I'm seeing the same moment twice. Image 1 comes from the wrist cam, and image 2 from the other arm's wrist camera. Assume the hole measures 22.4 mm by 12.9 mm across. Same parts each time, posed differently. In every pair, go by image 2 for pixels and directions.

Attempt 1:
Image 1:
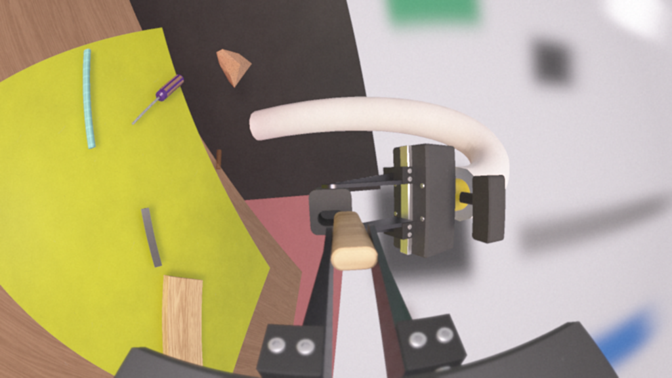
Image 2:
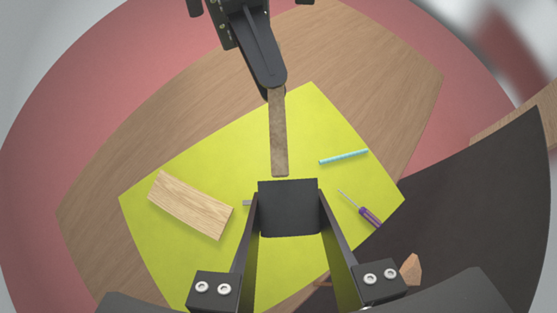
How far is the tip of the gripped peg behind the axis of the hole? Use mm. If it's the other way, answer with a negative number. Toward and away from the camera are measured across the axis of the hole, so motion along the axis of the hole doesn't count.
-12.7
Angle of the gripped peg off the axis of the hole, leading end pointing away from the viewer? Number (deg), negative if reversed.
1
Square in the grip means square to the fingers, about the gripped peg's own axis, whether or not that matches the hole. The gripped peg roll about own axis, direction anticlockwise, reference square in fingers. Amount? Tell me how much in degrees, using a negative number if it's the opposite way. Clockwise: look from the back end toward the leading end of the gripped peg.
0
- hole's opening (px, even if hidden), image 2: [279, 180]
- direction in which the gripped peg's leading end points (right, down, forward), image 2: [0.05, 0.99, -0.12]

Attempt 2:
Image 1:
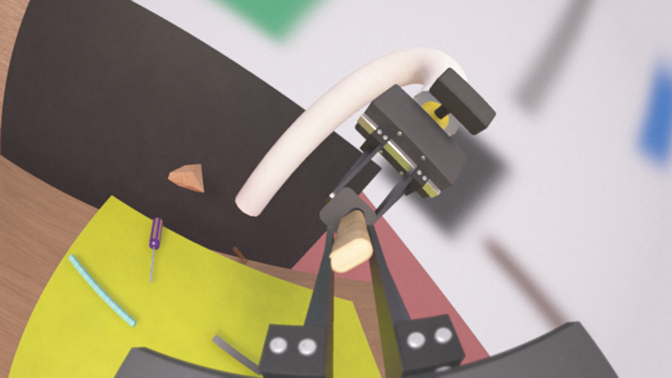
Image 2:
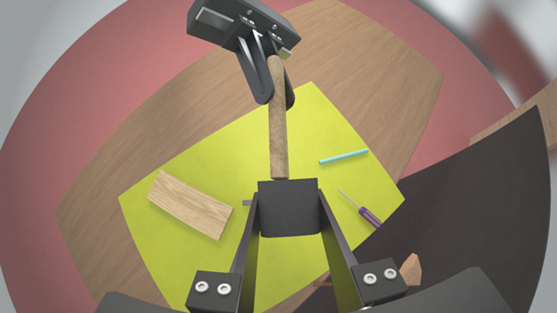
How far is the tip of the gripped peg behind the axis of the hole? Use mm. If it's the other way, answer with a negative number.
0.1
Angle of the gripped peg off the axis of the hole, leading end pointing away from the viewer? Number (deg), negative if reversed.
-2
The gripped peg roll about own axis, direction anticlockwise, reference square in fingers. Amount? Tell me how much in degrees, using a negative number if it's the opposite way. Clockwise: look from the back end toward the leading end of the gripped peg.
30
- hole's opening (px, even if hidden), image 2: [279, 180]
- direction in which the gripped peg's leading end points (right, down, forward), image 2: [0.04, 0.98, -0.17]

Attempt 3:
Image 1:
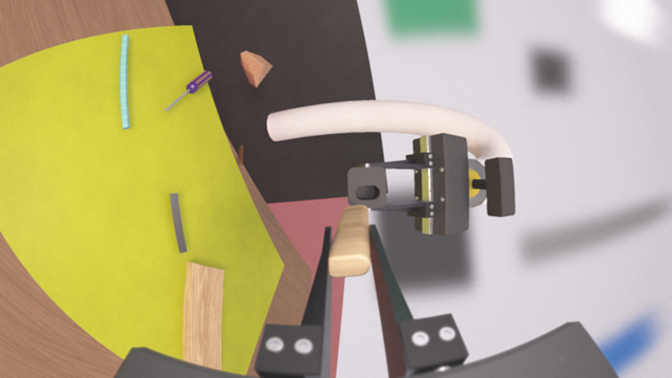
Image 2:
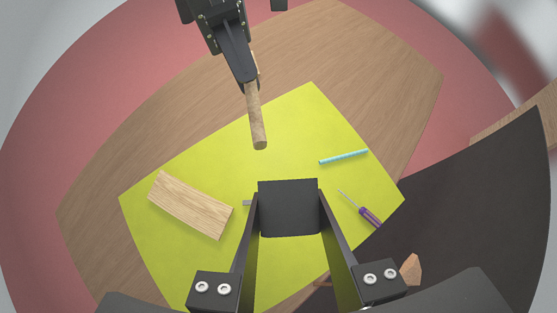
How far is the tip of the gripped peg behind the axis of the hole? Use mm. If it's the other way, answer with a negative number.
13.6
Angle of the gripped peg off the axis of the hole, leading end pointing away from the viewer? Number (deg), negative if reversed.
-6
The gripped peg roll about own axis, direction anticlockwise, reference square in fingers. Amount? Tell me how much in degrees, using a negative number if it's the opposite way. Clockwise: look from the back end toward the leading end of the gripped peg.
6
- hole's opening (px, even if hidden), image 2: [279, 180]
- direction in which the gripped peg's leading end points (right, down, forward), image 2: [0.19, 0.95, -0.23]

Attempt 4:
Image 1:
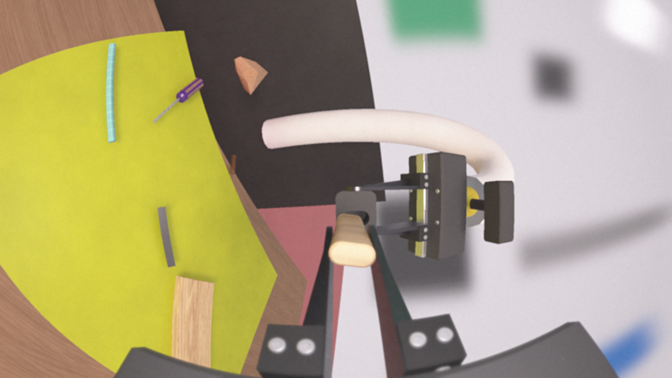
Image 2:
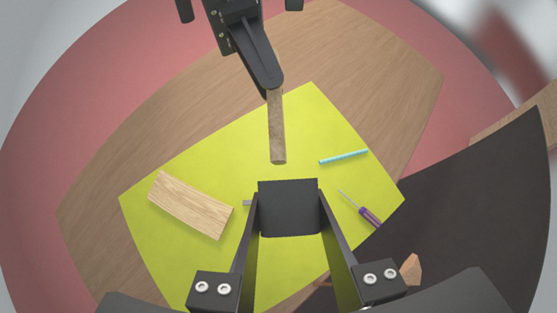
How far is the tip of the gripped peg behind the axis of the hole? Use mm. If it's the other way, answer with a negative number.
6.4
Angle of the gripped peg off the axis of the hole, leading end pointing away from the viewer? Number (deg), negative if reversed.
-1
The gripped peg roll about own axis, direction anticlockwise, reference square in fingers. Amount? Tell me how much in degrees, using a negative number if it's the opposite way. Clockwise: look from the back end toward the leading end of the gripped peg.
-10
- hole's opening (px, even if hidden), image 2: [279, 180]
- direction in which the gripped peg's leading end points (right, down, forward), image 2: [0.06, 0.99, -0.15]

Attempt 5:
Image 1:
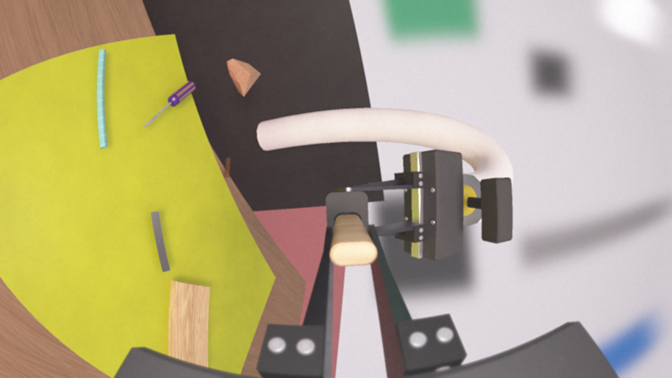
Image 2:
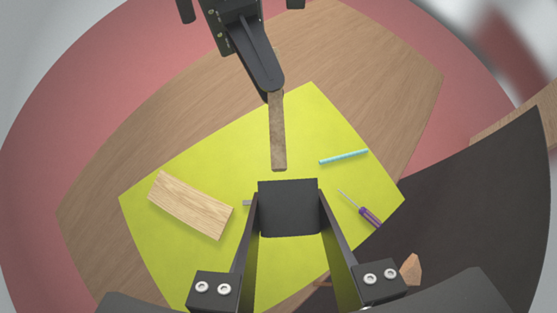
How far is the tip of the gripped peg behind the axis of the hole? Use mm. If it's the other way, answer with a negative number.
0.0
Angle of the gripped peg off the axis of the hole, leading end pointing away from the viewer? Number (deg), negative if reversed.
0
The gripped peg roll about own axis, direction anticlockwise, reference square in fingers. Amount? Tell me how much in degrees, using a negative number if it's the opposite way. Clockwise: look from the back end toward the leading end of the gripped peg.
0
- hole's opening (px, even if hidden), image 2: [279, 180]
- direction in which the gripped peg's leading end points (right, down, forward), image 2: [0.05, 0.99, -0.13]
